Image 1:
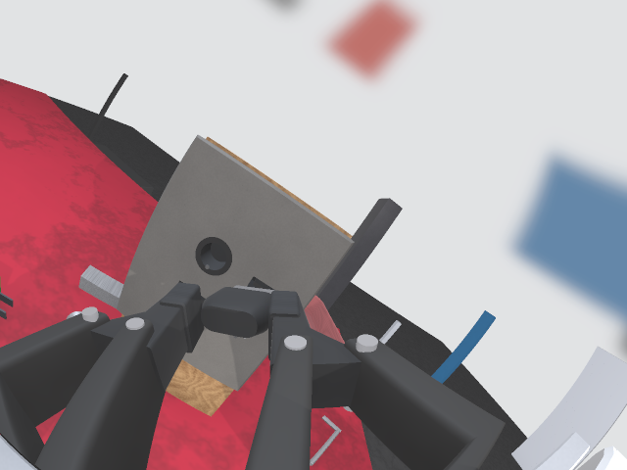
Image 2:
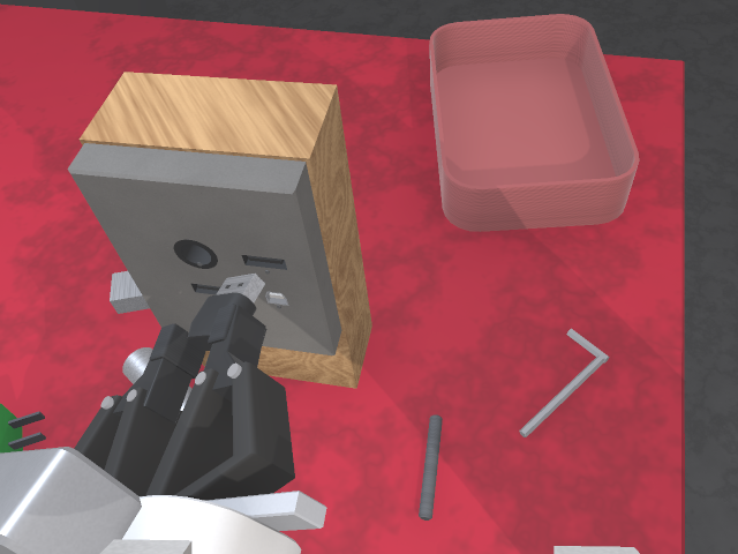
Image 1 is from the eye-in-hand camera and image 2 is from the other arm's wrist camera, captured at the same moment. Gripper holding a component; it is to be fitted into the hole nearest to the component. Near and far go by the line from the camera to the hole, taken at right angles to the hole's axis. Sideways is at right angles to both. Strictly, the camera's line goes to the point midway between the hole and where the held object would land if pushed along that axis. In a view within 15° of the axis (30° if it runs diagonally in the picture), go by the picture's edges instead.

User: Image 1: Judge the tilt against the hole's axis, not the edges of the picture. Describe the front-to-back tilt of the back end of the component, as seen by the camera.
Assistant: Leaning toward the camera
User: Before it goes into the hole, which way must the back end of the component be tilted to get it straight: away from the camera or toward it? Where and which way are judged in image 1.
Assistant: The back end must be tilted 3° away from the camera.
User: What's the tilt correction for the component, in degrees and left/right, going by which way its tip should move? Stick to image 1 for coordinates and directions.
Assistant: 9° left
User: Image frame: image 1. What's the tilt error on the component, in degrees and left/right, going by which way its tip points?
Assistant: 9° right
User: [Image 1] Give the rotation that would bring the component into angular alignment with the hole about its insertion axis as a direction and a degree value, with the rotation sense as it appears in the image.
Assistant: clockwise 31 deg
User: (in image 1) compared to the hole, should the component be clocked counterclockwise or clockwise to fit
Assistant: clockwise
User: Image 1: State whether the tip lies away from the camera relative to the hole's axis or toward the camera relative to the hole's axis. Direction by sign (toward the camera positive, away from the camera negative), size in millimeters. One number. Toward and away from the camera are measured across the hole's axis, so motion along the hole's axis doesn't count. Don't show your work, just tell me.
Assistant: 2
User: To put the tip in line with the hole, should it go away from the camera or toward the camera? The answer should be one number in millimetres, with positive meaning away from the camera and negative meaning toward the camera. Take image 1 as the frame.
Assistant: 2
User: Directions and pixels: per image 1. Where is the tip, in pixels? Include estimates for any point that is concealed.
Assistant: [255, 294]
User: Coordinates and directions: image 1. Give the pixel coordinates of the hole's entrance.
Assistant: [266, 292]
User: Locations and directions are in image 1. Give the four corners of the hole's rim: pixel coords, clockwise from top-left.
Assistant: [253, 276], [286, 296], [278, 307], [246, 287]
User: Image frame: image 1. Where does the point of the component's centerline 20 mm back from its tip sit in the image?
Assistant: [239, 310]
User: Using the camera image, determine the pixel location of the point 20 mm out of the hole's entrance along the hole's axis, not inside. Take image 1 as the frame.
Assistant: [260, 311]
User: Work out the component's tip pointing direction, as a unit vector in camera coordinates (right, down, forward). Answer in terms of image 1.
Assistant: [0.06, -0.05, 1.00]
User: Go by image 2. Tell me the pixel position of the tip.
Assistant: [245, 280]
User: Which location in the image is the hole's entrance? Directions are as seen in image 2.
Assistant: [264, 262]
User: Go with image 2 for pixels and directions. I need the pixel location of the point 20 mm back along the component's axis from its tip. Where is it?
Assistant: [220, 321]
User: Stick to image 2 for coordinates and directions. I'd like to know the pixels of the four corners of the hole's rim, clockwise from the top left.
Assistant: [241, 254], [284, 259], [287, 270], [245, 265]
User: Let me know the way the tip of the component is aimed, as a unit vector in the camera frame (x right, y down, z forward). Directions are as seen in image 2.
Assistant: [0.37, -0.75, 0.55]
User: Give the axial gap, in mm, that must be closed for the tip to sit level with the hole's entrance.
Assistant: 10 mm
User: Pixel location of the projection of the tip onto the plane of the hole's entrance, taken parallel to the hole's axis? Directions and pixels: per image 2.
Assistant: [253, 260]
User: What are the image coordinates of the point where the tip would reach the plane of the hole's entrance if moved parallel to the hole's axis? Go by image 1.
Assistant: [258, 286]
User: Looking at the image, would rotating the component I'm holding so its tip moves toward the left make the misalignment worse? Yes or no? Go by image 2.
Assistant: No
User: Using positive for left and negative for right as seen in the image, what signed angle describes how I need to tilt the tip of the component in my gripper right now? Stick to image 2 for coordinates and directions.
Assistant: 9°
